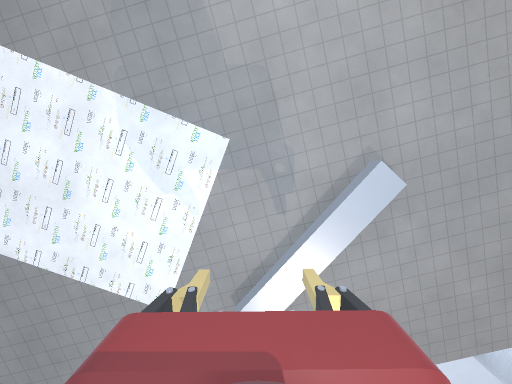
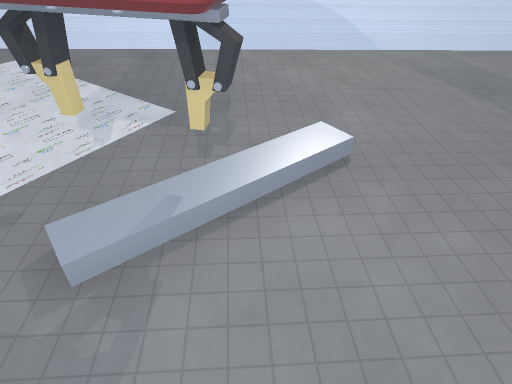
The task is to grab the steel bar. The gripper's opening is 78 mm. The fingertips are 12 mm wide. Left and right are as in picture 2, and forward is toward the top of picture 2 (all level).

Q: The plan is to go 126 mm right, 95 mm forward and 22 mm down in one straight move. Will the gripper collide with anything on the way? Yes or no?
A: No
